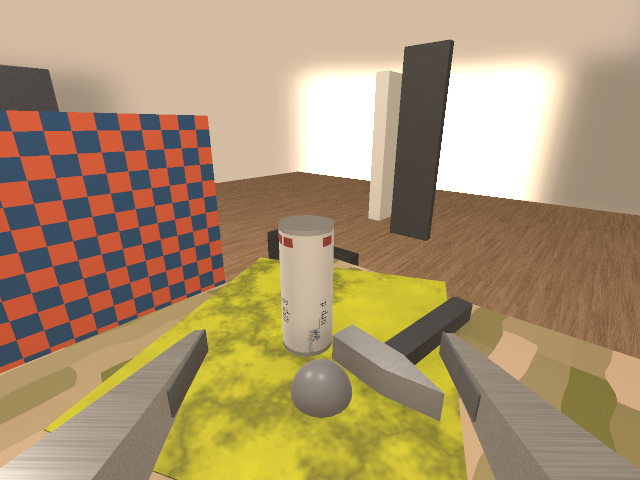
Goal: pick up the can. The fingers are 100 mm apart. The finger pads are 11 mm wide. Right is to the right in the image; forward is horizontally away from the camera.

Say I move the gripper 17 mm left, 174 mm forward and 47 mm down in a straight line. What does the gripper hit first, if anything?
Nothing
